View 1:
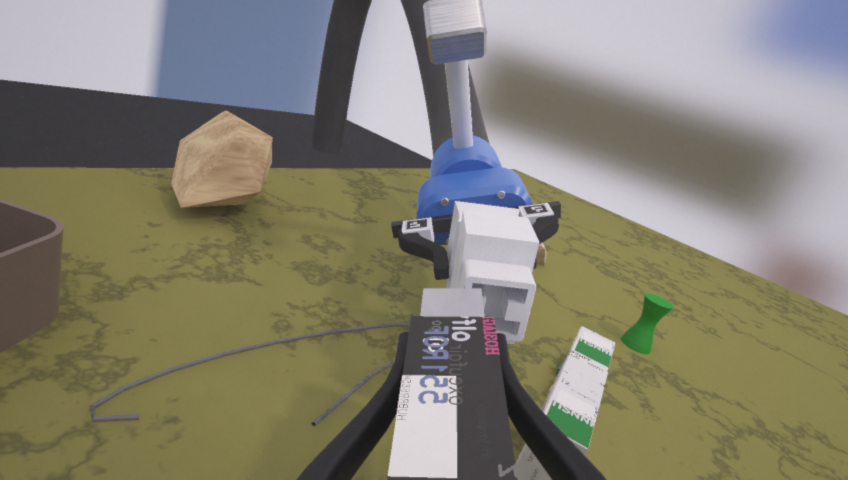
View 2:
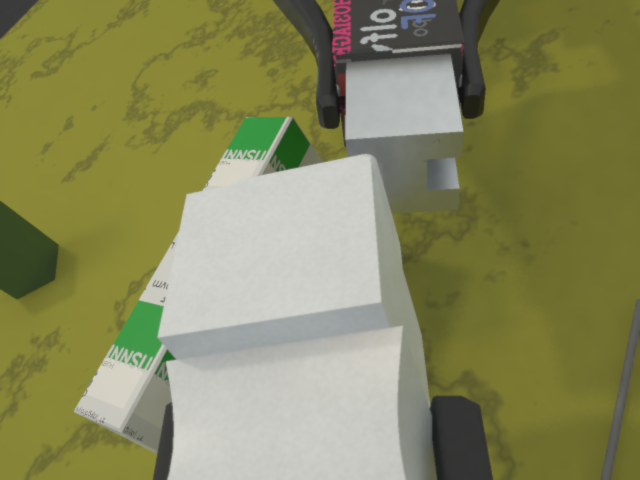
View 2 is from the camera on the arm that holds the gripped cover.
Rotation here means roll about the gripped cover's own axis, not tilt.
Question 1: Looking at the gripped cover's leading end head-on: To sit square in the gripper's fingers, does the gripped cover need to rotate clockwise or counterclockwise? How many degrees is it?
15° counterclockwise
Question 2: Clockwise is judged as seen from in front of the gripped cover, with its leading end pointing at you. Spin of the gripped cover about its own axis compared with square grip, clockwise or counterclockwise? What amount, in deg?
15° clockwise
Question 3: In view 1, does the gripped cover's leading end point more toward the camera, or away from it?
toward
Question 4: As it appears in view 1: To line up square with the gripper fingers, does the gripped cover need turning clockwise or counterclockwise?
counterclockwise
